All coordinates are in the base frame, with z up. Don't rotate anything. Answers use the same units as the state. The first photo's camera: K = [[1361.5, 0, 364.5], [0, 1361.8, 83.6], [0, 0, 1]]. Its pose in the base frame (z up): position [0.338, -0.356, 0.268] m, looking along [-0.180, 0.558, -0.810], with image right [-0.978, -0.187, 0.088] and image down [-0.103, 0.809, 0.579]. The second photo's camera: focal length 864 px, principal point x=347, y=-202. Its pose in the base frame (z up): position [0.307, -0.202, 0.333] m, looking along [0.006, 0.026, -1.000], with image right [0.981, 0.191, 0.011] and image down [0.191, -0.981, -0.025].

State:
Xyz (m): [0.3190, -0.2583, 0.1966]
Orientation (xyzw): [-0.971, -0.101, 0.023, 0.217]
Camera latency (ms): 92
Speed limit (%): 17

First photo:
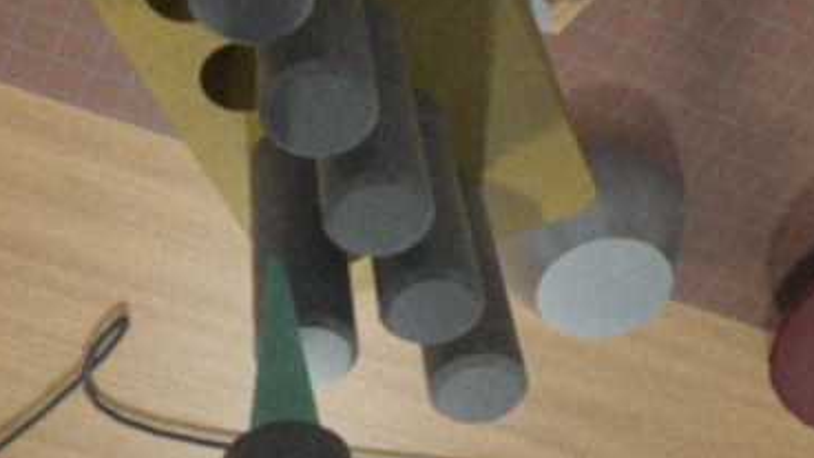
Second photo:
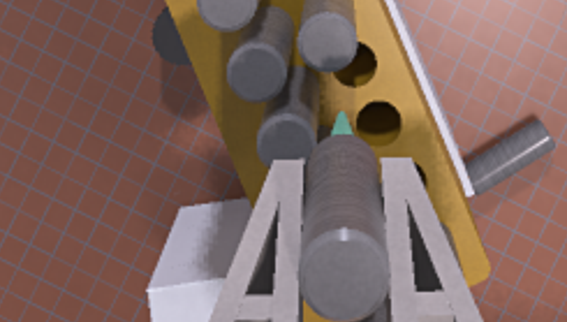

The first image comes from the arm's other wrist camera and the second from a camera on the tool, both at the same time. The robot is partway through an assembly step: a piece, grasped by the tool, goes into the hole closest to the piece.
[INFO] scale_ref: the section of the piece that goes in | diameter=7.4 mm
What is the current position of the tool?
[0.3190, -0.2583, 0.1966]
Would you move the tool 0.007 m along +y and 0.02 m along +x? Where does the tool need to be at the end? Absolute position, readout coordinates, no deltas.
[0.3390, -0.2513, 0.1966]
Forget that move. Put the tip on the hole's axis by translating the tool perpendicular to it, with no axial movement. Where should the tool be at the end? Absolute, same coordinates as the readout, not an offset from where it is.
[0.3220, -0.2575, 0.1966]
